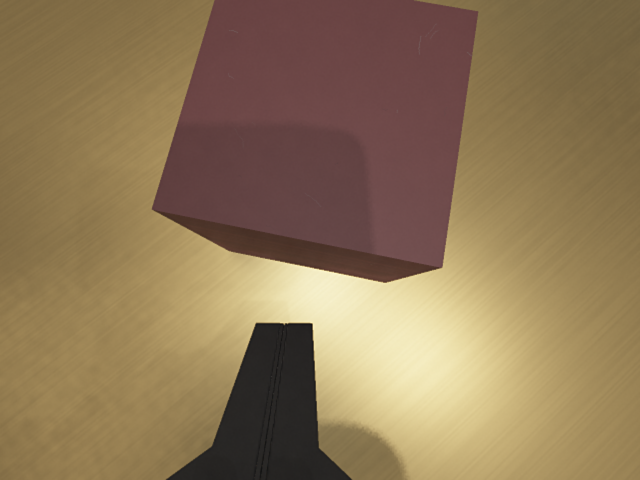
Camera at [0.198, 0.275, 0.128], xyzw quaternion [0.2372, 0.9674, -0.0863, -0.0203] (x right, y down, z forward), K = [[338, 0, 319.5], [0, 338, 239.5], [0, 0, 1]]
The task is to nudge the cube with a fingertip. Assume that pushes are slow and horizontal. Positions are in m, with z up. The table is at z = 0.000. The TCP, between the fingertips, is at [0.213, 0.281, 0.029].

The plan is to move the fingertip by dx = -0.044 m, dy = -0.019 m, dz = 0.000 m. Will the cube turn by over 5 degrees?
Yes

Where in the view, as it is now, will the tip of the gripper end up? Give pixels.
[386, 215]

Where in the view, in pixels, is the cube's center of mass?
[323, 161]

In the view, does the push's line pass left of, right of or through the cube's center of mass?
Right of it

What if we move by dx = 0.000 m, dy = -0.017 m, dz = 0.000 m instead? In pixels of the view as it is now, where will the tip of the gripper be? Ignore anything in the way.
[259, 288]
